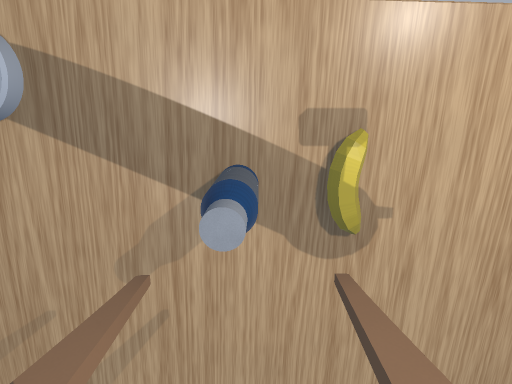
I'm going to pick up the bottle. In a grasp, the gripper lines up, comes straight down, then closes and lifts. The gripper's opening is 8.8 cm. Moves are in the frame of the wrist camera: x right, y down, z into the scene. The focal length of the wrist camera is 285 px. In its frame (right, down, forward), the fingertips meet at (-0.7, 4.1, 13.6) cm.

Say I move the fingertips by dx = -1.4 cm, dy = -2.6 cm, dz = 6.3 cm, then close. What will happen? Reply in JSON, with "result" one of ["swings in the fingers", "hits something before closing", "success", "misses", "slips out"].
{"result": "success"}

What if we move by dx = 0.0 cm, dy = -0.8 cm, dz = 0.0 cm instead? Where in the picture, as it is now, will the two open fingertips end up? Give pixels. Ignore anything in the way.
(150, 262) and (334, 260)

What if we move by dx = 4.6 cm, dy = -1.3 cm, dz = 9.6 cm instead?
(249, 226) and (358, 225)

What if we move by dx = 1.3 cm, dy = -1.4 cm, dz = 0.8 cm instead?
(181, 246) and (355, 244)

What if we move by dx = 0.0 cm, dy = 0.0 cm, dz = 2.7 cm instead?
(167, 265) and (321, 263)
